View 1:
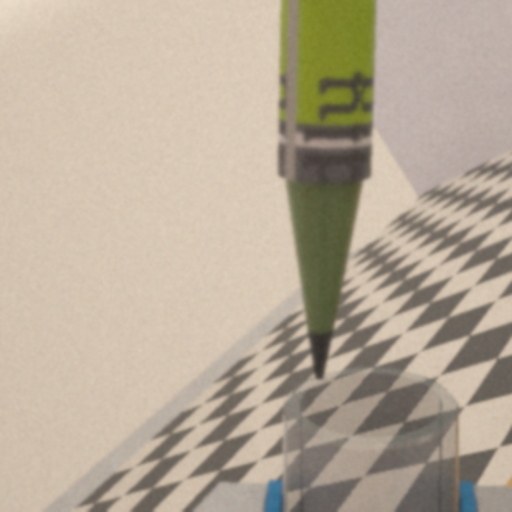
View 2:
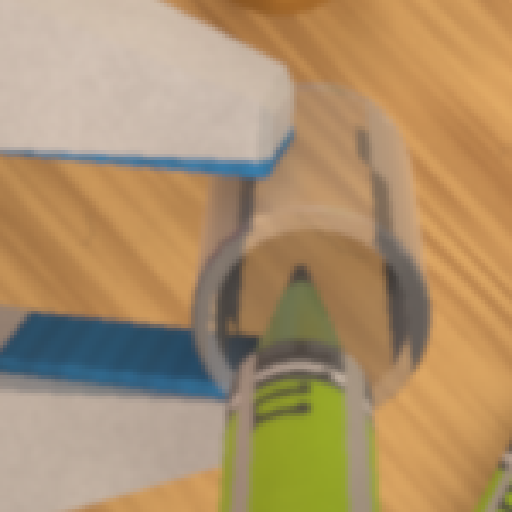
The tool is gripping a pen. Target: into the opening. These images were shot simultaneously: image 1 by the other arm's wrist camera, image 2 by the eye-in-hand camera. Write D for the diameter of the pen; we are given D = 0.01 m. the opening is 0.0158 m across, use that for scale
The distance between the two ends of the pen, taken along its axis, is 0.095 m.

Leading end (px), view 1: (319, 378)
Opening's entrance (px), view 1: (371, 402)
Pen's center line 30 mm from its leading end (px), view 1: (326, 105)
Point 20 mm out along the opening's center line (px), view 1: (371, 225)
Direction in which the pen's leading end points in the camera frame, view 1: [-0.03, 0.99, 0.11]
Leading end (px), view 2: (300, 269)
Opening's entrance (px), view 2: (311, 319)
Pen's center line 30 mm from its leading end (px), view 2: (299, 459)
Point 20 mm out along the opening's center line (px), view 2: (311, 434)
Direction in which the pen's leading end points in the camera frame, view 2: [0.00, -0.30, 0.95]
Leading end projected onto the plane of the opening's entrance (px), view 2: (301, 254)
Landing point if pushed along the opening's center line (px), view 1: (319, 405)

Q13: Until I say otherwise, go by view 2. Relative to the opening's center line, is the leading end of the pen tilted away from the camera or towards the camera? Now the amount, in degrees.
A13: Towards, 2°

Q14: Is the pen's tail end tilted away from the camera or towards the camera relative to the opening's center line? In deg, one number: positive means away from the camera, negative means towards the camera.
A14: +2

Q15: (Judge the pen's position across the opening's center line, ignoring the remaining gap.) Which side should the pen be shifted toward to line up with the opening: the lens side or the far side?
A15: the far side

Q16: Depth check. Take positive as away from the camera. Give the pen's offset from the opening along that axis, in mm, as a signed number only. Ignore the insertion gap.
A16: -5.7
